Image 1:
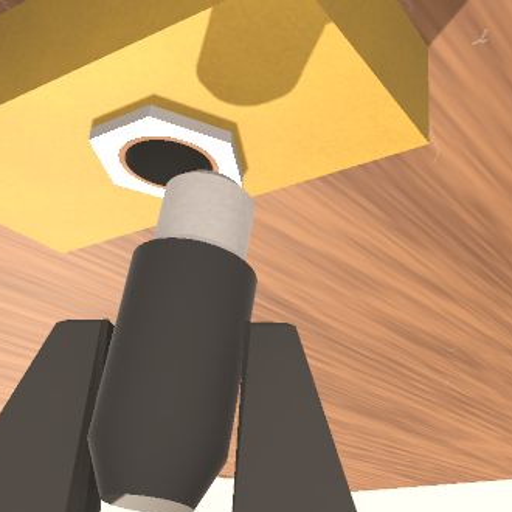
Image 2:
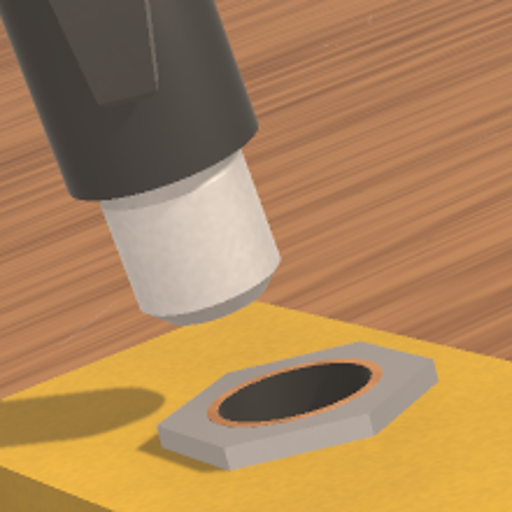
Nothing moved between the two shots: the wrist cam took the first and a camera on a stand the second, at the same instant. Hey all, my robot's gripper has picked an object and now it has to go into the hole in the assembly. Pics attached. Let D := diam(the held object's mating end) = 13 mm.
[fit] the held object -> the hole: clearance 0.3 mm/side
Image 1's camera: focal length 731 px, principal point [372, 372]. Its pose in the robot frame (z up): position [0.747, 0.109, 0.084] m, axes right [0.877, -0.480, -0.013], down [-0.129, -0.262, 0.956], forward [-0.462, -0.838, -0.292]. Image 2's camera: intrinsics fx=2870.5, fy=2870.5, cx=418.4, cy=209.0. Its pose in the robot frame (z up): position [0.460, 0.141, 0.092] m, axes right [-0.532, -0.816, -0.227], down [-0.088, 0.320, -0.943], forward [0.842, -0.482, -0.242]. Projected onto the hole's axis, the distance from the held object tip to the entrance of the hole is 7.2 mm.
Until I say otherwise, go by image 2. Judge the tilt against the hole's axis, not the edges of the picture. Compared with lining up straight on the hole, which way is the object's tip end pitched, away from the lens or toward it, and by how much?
Away from the lens, 4°
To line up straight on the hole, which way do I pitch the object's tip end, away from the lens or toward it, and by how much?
Toward the lens, 4°
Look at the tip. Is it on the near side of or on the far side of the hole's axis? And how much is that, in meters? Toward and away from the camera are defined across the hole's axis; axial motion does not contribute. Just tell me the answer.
0.009 m to the far side
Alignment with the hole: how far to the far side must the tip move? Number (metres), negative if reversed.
-0.009
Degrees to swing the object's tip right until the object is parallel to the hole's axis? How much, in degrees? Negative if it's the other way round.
-6
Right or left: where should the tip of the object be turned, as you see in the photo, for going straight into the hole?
left
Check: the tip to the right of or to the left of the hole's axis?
left
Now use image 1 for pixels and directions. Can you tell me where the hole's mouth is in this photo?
[169, 164]
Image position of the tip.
[212, 189]
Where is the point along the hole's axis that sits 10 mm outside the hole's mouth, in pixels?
[163, 221]
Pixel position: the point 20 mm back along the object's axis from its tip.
[187, 309]
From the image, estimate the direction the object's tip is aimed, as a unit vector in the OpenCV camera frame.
[0.09, -0.92, 0.38]
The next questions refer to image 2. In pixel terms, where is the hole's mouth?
[294, 392]
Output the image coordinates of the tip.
[217, 301]
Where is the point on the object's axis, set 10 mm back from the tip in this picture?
[178, 198]
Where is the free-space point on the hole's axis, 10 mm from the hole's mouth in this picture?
[266, 282]
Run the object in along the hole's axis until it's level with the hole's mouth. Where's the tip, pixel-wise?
[237, 378]
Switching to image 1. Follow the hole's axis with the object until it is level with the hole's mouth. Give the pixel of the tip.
[216, 147]
